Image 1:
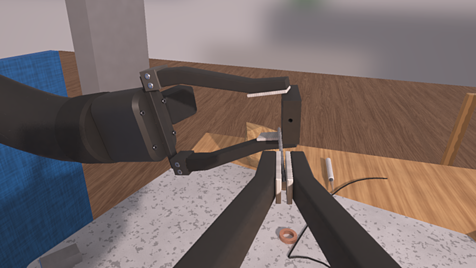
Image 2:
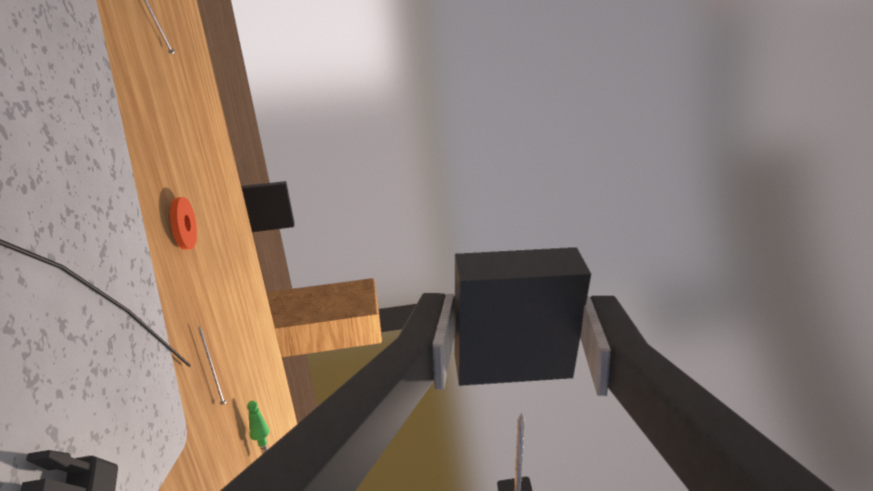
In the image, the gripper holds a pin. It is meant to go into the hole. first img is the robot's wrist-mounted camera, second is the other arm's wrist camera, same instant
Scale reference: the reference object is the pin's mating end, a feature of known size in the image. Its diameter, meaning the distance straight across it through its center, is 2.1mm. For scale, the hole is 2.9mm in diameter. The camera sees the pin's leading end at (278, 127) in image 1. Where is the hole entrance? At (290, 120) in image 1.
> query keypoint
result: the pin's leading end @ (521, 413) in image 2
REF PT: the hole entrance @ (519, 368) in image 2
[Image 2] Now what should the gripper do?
Tilt the pin's rear end 2° to the left, pivoting on its tip. Shift the pin 2 mm to the left and 8 mm further from the camera. Then guide it straight in.
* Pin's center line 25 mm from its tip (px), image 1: (280, 142)
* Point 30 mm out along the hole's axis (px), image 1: (292, 140)
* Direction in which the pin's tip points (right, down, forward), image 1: [0.09, -0.40, 0.91]
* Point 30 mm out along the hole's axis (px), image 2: (512, 434)
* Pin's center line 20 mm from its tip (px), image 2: (519, 455)
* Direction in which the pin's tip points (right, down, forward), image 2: [-0.06, -0.83, -0.56]
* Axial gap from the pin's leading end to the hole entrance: 10 mm
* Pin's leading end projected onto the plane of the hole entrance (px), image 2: (523, 389)
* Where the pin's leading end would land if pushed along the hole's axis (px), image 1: (278, 121)
